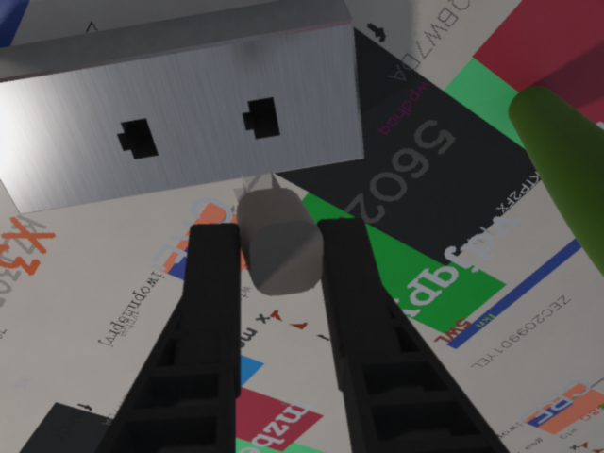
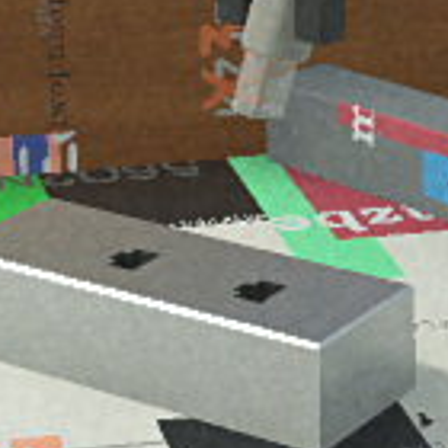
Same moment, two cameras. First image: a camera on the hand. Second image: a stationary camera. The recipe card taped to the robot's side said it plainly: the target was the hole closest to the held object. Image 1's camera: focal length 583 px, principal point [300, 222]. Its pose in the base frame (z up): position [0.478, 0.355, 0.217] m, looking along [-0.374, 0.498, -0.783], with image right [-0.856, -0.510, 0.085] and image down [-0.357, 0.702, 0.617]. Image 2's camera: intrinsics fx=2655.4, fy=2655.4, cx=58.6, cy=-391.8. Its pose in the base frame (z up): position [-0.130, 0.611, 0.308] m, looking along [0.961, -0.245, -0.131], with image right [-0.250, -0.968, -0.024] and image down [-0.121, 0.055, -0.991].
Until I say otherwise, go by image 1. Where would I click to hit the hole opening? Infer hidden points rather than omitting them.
[264, 118]
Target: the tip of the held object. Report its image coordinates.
[257, 196]
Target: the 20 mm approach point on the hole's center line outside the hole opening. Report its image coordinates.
[266, 155]
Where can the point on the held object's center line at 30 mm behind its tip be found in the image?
[284, 253]
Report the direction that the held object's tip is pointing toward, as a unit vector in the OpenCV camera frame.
[-0.23, -0.38, 0.90]
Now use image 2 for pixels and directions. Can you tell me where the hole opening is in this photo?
[260, 291]
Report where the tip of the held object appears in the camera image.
[256, 114]
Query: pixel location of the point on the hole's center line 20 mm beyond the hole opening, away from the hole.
[259, 209]
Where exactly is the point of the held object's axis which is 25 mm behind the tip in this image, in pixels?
[285, 11]
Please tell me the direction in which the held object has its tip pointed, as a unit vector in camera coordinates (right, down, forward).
[-0.26, 0.96, 0.05]
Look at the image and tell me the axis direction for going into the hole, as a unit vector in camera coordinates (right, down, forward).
[0.02, 0.99, 0.13]
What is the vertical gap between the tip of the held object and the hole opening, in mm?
41.6 mm
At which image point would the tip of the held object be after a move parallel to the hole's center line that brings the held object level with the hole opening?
[259, 285]
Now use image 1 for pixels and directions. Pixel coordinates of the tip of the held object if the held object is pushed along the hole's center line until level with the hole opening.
[253, 110]
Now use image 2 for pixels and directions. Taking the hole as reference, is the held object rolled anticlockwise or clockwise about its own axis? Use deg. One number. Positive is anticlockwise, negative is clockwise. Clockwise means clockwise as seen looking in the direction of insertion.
-9
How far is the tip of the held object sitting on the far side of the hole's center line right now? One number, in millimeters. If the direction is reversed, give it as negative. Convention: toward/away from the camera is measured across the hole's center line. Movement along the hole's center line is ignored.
+3.9
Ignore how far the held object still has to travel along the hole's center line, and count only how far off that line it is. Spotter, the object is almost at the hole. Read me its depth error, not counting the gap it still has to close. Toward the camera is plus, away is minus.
-3.9 mm
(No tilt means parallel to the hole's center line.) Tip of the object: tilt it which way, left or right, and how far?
16° to the right
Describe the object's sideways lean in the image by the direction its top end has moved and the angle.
Right, 16°
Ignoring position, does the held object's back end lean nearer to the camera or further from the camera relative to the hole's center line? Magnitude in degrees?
Further, 6°
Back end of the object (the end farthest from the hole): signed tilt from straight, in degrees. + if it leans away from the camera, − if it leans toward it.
6°
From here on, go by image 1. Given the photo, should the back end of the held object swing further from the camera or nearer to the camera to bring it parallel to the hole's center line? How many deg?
Further, 15°
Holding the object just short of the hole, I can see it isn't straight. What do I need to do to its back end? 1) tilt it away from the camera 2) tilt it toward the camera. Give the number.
1
